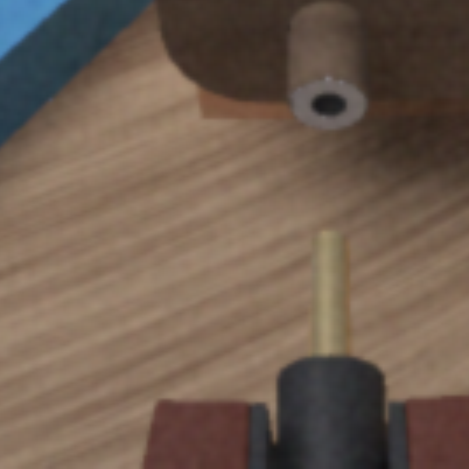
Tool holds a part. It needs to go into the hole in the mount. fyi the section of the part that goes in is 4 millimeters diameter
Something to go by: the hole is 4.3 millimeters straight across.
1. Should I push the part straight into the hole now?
Yes. It's lined up and straight, so slide it straight in.
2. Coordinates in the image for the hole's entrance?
[328, 104]
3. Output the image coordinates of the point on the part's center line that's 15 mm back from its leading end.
[331, 355]
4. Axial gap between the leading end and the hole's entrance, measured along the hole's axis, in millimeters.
19.9 mm
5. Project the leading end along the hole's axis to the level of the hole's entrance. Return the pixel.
[328, 104]
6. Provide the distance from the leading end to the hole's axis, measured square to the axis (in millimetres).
0.0 mm
